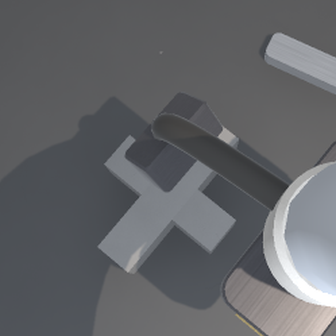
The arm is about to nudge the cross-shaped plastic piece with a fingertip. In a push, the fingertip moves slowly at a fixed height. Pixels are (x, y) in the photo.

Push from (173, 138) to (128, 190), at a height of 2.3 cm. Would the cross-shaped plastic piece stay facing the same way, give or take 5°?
No
